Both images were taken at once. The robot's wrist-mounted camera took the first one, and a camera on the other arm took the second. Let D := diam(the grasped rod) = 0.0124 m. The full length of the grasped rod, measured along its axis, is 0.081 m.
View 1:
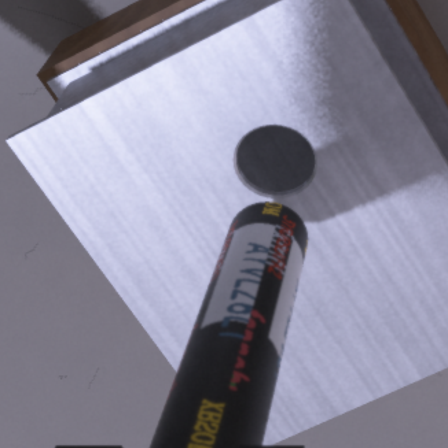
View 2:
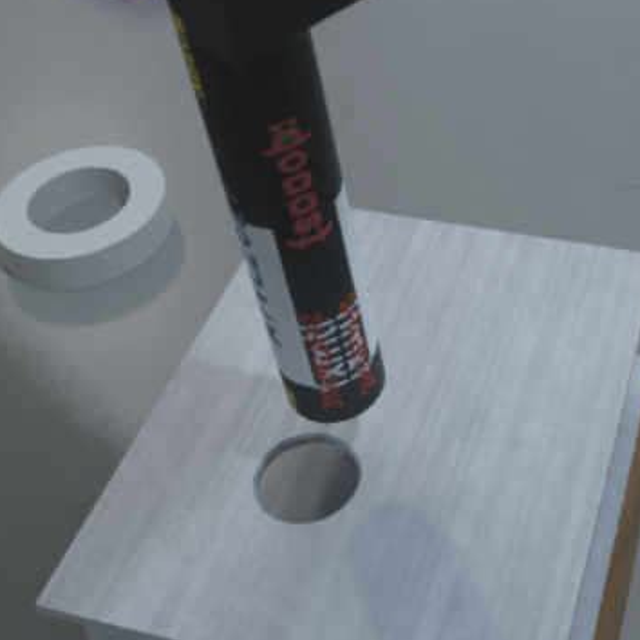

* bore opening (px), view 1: [275, 162]
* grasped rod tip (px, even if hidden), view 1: [269, 233]
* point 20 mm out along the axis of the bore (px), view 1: [259, 227]
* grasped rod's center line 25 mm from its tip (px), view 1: [243, 320]
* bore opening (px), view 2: [307, 477]
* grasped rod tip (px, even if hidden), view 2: [337, 388]
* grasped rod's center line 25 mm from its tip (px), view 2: [301, 250]
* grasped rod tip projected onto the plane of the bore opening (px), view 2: [347, 443]
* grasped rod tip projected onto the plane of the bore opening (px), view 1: [277, 198]

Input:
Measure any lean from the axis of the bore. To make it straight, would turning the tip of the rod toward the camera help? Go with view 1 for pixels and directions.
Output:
Yes

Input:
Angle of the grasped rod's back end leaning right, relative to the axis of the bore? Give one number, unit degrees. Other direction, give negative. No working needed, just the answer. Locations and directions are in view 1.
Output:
-2

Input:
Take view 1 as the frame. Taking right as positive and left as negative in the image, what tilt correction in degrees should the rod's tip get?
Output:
-2°

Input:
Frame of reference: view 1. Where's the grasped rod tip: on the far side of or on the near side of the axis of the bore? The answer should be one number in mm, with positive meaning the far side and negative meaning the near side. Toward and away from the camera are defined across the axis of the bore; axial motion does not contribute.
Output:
6.6

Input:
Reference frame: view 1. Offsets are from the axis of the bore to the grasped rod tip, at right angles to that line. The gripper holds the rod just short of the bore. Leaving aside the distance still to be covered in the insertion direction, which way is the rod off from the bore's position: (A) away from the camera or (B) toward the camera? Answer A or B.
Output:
A

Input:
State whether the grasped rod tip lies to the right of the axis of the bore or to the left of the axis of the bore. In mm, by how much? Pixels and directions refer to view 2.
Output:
right, 5.7 mm

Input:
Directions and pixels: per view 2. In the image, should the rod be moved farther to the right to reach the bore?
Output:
No
